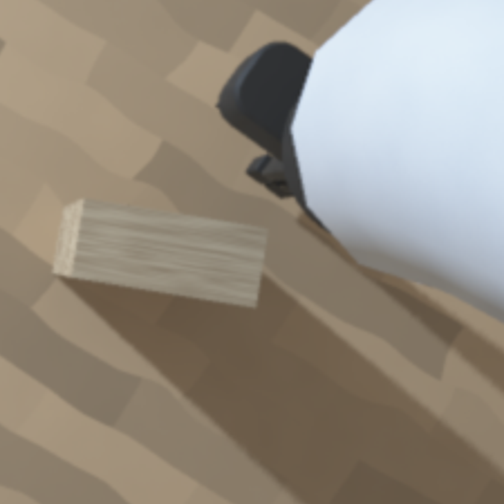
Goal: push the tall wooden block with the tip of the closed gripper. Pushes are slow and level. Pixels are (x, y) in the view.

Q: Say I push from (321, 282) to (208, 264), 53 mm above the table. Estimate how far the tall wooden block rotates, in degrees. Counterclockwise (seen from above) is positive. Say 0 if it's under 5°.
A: 0

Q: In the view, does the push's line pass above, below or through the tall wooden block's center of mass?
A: Through it

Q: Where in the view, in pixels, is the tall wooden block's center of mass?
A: (150, 252)

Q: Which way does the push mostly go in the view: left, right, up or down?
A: left
